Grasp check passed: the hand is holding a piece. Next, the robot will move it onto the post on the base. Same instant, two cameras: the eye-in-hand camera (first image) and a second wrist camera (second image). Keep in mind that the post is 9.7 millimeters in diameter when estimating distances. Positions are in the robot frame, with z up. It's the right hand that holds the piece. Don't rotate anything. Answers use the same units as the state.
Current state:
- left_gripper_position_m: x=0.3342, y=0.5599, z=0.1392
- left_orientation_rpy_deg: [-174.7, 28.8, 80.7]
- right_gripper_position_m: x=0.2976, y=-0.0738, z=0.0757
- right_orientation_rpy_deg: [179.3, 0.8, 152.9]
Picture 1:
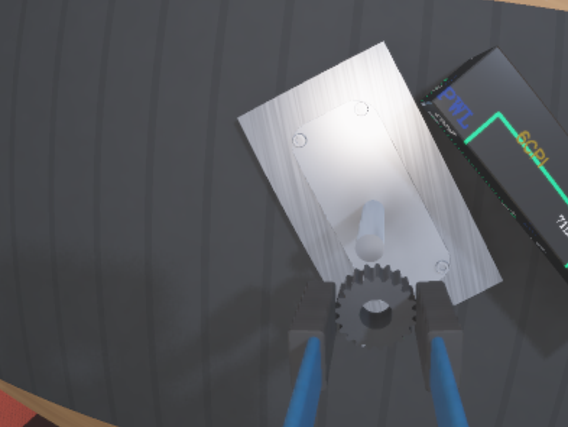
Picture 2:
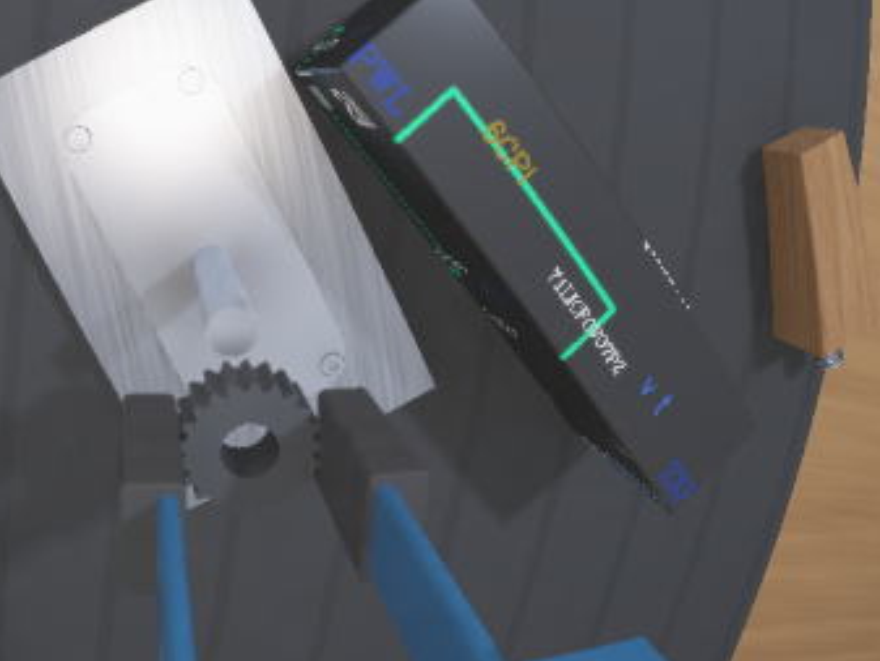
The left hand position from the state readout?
x=0.3342, y=0.5599, z=0.1392
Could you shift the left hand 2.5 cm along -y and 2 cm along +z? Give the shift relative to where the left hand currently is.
x=0.0000, y=-0.0250, z=0.0200
